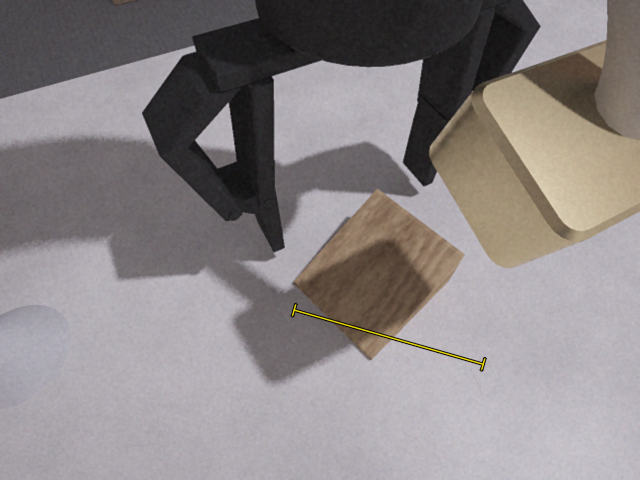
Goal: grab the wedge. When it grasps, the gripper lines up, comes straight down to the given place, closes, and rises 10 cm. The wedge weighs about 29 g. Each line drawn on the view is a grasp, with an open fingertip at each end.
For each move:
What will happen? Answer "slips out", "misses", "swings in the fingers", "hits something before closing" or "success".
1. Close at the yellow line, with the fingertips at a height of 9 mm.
slips out
